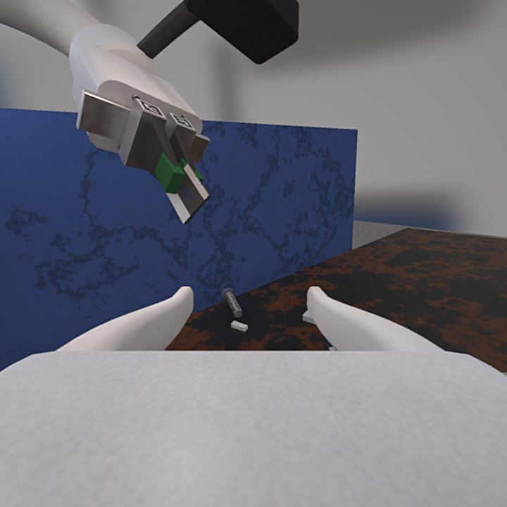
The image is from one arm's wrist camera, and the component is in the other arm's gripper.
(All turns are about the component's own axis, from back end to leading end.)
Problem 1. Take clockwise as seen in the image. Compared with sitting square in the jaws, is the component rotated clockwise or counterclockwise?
clockwise

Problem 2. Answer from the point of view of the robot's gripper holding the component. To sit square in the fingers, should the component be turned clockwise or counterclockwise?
clockwise

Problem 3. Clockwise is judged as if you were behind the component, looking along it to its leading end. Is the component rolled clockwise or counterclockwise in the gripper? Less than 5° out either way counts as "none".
counterclockwise

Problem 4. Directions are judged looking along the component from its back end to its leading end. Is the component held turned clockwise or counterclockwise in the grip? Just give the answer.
counterclockwise
